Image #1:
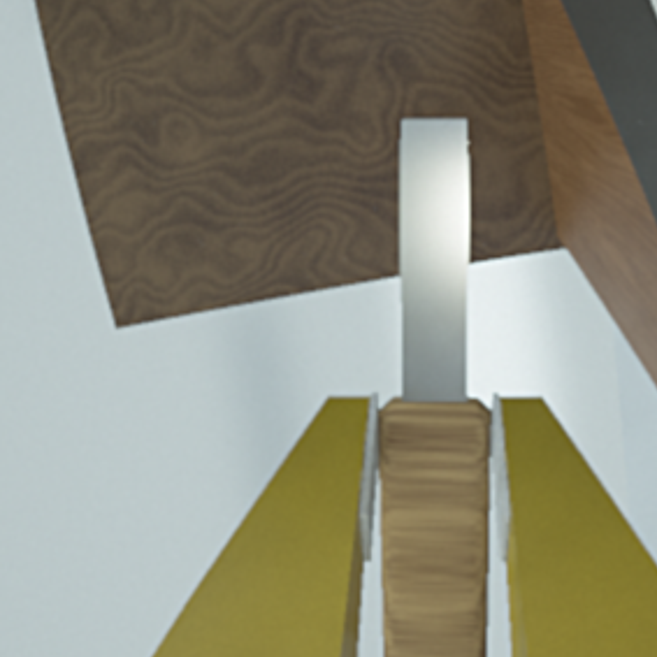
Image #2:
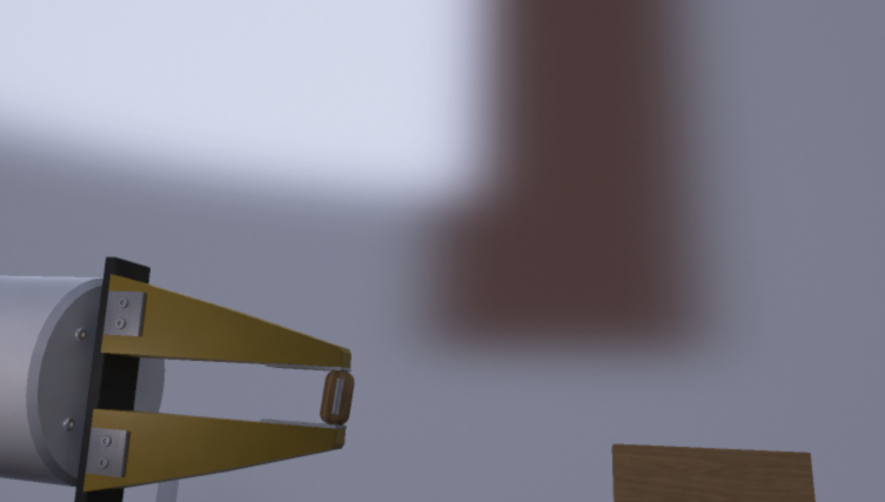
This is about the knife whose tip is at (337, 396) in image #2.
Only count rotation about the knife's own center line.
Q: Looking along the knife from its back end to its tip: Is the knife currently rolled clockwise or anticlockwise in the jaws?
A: anticlockwise
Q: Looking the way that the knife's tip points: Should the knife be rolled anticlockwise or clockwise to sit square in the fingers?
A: clockwise
